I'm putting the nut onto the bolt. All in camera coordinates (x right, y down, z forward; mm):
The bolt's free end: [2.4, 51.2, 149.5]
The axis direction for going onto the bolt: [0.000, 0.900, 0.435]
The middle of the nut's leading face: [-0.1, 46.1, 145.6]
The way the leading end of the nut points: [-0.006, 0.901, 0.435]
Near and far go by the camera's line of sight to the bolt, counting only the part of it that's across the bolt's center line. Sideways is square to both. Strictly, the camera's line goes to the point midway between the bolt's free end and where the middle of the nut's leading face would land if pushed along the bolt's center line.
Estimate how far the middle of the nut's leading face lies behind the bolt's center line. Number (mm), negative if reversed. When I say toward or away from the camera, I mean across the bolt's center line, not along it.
-1

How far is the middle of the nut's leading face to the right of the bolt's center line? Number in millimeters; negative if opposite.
-2

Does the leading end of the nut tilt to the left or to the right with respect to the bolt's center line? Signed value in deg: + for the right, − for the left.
0

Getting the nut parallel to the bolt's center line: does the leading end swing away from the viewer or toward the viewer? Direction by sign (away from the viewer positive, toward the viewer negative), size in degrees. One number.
0
